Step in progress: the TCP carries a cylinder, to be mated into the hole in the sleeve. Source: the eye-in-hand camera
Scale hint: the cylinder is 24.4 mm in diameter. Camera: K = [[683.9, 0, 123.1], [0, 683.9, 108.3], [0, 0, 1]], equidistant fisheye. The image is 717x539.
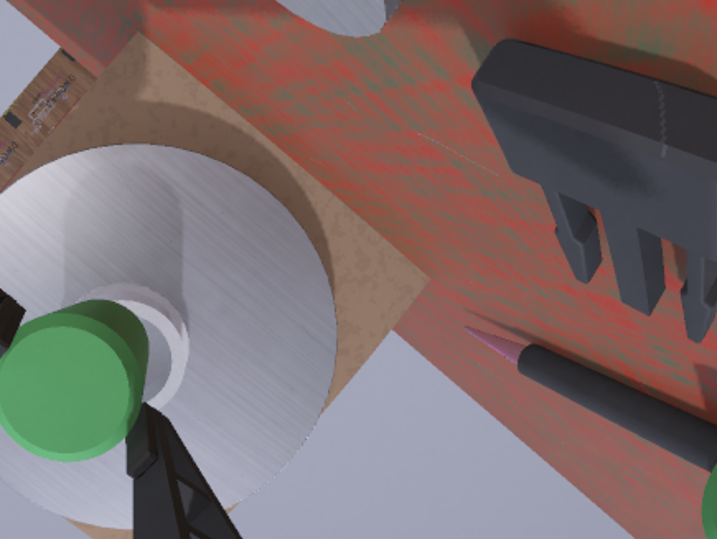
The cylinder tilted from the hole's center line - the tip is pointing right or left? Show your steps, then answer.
Tip at (99, 347)
50 mm back along its center line: (73, 379)
If it were straight, that would be at (82, 412)
The difference has a component of 9.5 px left
At about 5.81 px/mm, that's 9.5 / 5.81 = 1.6 mm
Its back end leans asin(1.6 / 50) = 2° that way, so its tip points right
=> right

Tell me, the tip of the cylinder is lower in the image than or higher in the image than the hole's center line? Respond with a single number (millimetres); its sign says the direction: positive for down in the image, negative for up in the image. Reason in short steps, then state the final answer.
Tip at (99, 347), hole at (121, 361)
Gap along the axis ≈ 9.9 mm
Pushed straight in, it lands at (101, 339)
Its miss has a component of 22.3 px up in the image
Scale that way ≈ 3.7 px/mm
Offset = 22.3 / 3.7 = 6.0 mm
=> -6.0

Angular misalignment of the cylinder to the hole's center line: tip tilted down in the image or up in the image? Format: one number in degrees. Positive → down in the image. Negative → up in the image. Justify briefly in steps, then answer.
Tip at (99, 347)
50 mm back along its center line: (73, 379)
If it were straight, that would be at (82, 412)
The difference has a component of 32.8 px up in the image
At about 5.41 px/mm, that's 32.8 / 5.41 = 6.1 mm
Its back end leans asin(6.1 / 50) = 7° that way, so its tip points down in the image
=> 7

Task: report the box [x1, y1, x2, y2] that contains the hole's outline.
[72, 313, 171, 408]

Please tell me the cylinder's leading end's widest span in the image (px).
84 px

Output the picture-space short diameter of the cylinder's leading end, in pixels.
81 px

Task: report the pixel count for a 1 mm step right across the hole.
3.9

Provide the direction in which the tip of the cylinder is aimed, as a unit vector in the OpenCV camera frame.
[0.05, 0.24, 0.97]

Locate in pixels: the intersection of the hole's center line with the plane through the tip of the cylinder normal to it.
(120, 371)
